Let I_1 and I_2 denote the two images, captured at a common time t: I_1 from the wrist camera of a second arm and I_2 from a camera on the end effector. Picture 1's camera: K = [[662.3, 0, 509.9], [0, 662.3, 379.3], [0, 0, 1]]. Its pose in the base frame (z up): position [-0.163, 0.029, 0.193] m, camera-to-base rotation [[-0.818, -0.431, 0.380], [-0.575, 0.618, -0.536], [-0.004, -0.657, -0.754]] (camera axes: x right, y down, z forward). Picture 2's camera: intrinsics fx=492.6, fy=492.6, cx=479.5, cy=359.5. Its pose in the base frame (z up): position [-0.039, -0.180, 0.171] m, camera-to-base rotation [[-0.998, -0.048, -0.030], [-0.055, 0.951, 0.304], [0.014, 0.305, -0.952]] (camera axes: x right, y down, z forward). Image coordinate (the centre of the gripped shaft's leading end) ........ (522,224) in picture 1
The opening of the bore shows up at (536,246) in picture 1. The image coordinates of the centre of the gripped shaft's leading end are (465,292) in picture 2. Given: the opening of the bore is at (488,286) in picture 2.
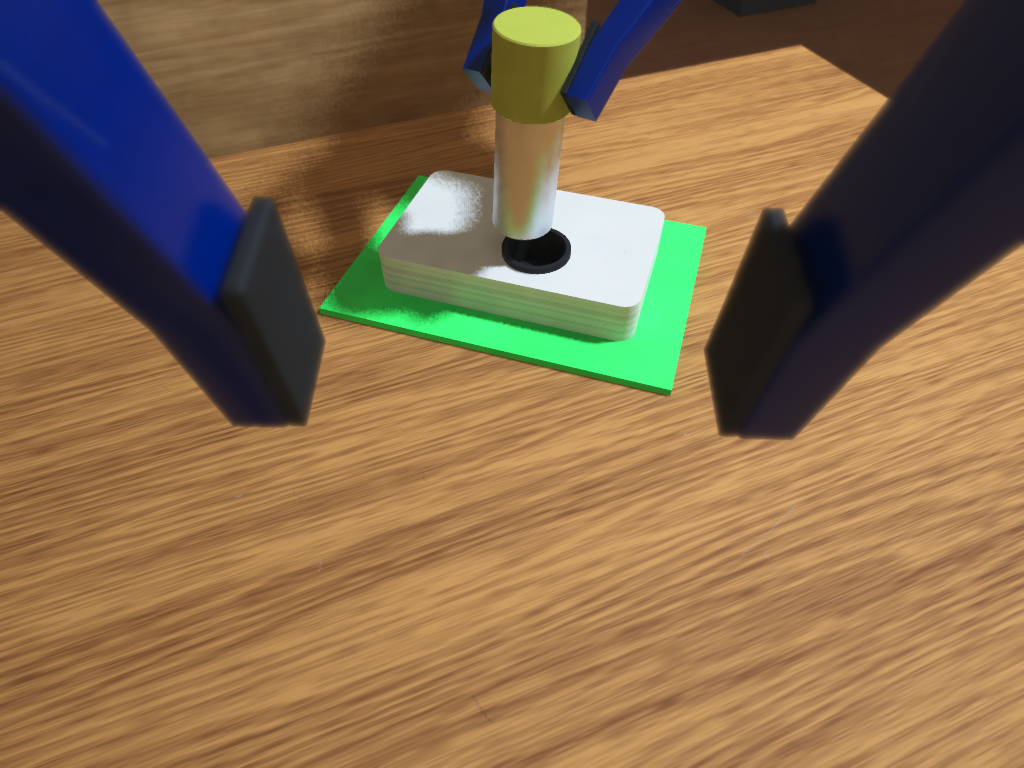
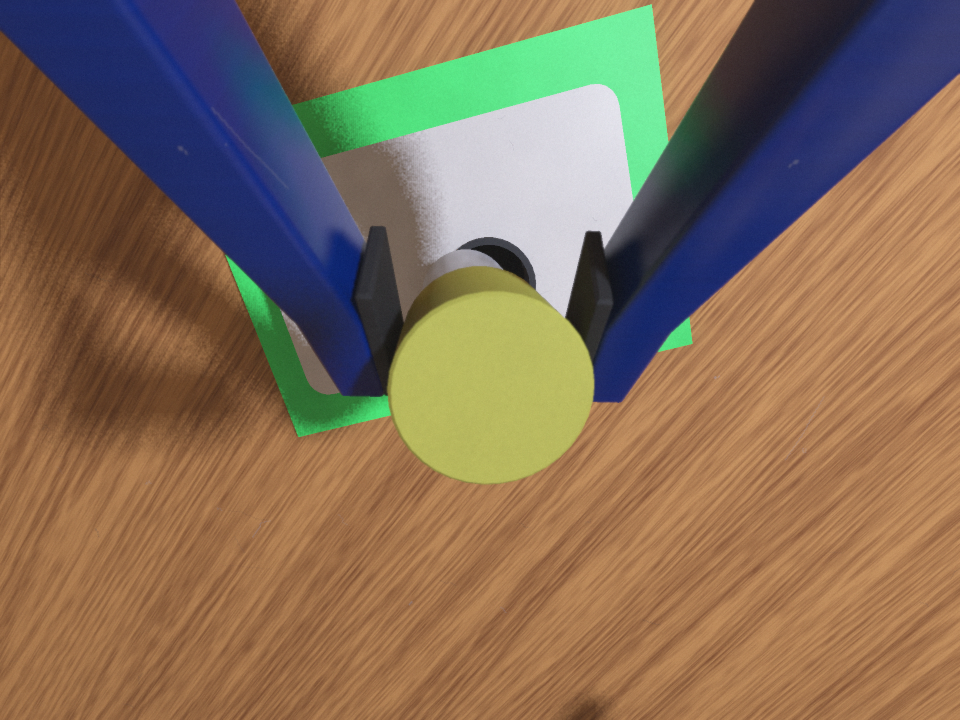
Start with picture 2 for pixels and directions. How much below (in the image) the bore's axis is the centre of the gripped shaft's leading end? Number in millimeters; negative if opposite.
0.1

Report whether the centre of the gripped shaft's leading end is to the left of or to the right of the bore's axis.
Left

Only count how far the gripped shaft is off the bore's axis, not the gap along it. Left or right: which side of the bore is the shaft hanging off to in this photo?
left
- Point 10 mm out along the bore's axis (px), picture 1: (537,226)
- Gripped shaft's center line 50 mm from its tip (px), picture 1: (530,106)
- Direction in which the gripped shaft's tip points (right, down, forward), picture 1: [-0.05, 0.63, 0.78]
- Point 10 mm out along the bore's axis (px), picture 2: (489,292)
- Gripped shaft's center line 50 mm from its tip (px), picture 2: (478,340)
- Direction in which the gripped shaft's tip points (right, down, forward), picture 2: [-0.08, -0.31, 0.95]
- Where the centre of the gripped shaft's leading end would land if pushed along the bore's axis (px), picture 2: (465,287)
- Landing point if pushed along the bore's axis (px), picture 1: (522,241)

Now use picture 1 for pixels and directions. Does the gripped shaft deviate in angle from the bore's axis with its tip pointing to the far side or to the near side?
Far side

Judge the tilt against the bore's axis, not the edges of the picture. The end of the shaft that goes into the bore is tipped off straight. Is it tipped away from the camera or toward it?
away
